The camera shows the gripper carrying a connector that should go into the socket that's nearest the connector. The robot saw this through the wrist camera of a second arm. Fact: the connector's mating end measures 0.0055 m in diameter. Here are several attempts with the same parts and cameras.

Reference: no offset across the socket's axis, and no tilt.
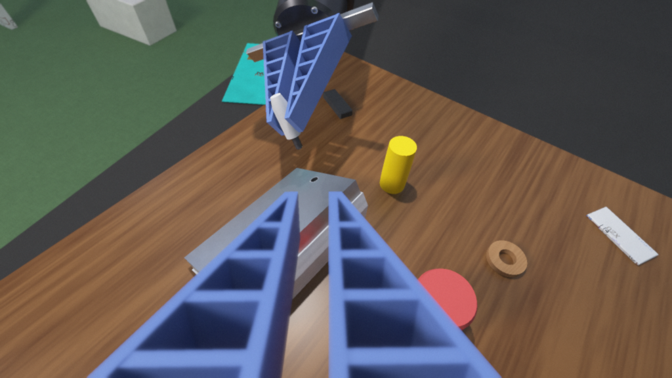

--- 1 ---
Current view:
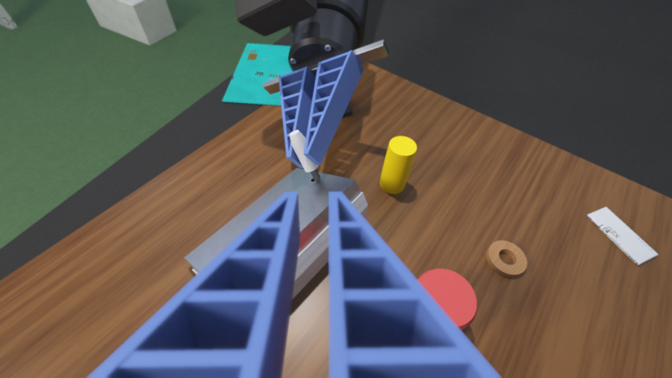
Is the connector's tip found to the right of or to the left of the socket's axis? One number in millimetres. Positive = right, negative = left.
2.5
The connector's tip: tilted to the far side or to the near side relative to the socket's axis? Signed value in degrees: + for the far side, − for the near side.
-1
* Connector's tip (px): [317, 179]
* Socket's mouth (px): [314, 179]
